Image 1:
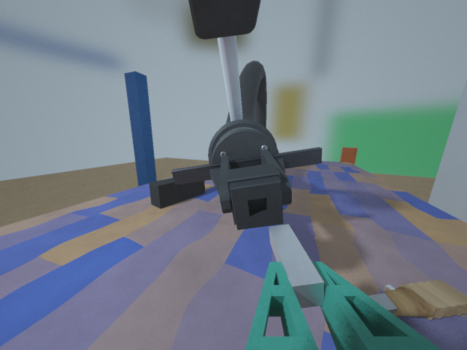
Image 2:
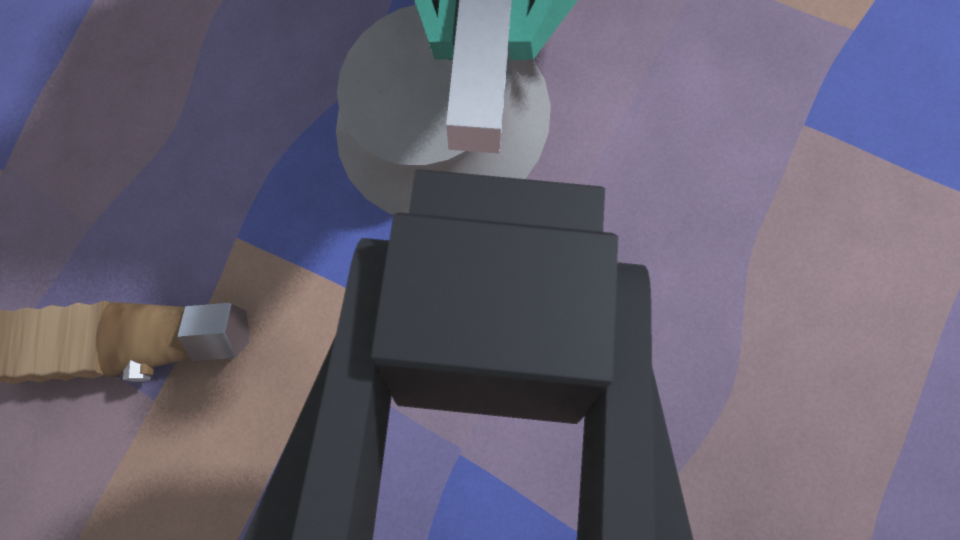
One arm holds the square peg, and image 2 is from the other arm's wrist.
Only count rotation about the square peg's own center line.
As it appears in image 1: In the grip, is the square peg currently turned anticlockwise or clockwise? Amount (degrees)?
9° anticlockwise
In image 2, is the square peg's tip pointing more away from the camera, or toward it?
toward
